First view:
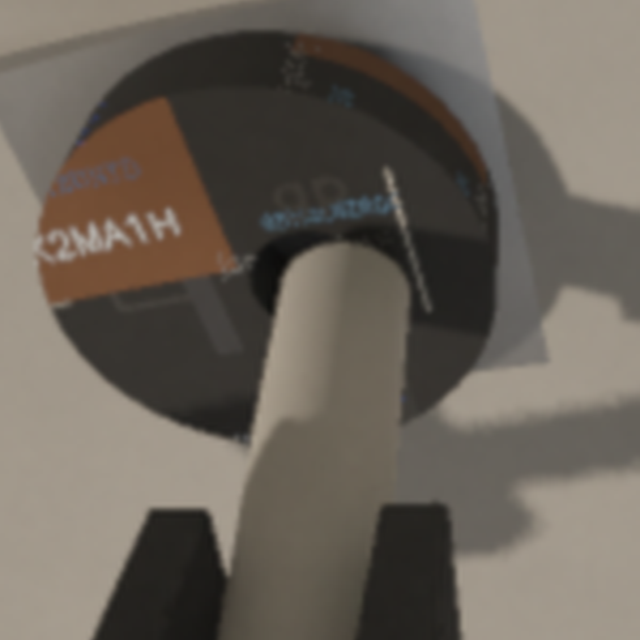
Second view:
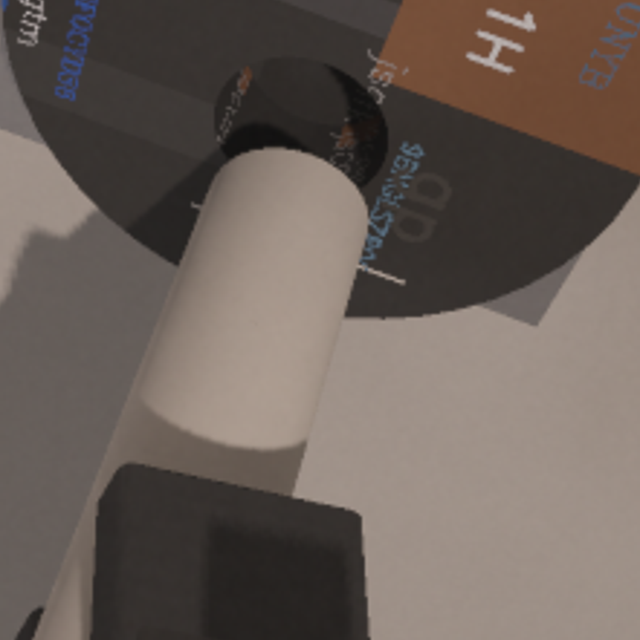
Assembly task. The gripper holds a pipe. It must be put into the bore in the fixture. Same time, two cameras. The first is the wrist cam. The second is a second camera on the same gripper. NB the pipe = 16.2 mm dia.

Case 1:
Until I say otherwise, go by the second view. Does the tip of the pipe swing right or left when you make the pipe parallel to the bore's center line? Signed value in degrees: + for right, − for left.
0.4

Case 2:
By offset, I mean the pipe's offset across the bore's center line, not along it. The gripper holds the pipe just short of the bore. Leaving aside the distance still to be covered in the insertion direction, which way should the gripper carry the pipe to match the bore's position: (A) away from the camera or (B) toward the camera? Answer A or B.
B

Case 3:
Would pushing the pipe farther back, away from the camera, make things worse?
Yes

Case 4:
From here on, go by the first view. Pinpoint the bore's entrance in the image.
(313,283)

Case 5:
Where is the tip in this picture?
(345,294)

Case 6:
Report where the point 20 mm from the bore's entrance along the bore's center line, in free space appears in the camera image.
(291,391)

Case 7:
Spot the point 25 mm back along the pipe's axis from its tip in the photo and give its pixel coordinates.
(325,440)

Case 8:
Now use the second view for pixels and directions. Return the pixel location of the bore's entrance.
(299,132)

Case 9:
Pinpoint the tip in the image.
(287,213)

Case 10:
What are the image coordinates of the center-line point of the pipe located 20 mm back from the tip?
(239,355)

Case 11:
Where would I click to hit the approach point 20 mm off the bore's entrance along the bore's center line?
(252,264)

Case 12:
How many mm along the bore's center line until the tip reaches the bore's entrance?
5.4 mm

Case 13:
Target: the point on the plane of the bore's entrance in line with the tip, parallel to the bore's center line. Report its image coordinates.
(299,179)

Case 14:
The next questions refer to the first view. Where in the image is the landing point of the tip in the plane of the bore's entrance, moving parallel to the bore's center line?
(350,267)

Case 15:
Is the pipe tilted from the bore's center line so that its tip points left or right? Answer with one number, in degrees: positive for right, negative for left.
-0.9
